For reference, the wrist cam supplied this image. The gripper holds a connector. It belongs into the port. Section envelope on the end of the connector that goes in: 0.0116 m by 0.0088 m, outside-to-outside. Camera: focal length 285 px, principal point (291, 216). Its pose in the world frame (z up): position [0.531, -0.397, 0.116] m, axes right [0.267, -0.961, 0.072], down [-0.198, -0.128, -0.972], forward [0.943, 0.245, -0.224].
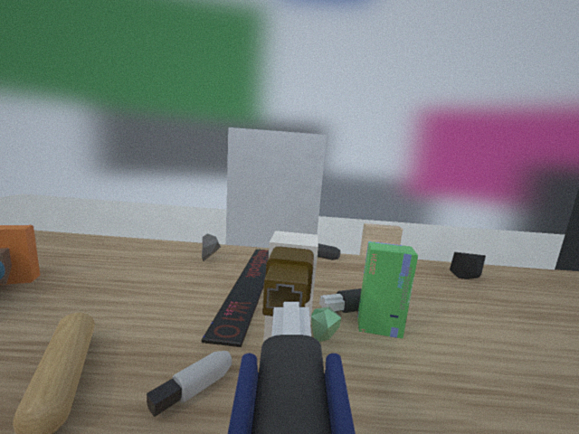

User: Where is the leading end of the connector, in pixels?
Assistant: (291, 314)

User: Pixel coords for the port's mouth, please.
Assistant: (284, 299)

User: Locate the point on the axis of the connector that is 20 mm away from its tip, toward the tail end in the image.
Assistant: (291, 366)

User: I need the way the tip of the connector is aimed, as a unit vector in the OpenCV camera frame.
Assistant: [0.00, -0.39, 0.92]

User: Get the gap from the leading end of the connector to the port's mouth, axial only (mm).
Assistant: 12

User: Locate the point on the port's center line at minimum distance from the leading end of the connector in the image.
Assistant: (280, 317)

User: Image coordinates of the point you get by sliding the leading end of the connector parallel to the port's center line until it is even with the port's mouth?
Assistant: (294, 297)

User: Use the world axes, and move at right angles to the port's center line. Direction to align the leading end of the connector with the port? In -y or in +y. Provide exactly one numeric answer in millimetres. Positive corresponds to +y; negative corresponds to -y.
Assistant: 4

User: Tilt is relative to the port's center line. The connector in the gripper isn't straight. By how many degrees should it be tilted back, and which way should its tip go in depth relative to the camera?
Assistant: 9°, tip away from the camera

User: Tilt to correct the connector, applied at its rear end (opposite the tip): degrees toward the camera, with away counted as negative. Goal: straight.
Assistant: 9°

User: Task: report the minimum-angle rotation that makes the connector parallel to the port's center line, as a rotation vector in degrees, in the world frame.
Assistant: [-2, 10, -6]

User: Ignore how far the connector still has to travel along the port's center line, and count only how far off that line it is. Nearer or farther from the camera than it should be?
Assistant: nearer

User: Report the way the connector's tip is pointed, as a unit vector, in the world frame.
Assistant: [0.95, 0.28, 0.17]

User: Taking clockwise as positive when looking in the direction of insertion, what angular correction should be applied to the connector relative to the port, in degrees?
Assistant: 4°

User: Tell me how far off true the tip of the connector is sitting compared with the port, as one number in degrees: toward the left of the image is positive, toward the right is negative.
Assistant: 7°

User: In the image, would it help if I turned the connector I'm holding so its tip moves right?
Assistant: Yes

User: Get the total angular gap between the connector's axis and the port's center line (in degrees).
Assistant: 12
